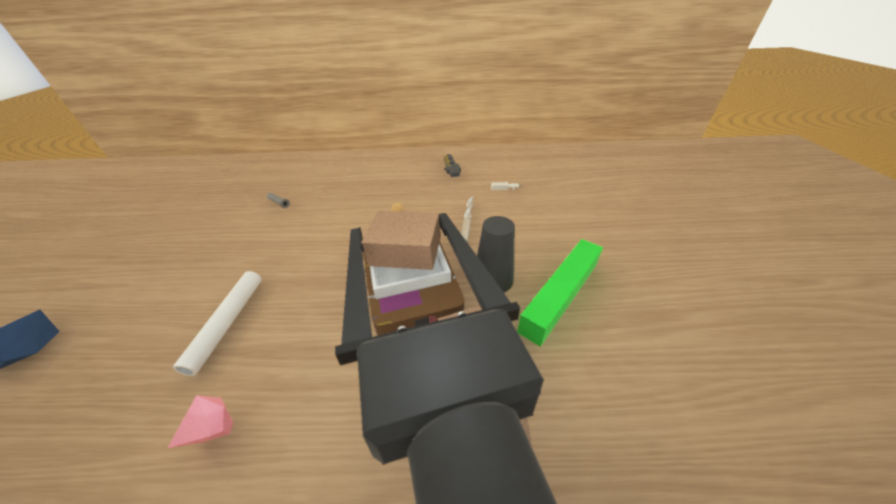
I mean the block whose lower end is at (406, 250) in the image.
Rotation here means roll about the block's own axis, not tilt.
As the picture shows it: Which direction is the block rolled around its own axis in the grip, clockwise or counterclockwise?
clockwise

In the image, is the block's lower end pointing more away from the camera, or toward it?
away
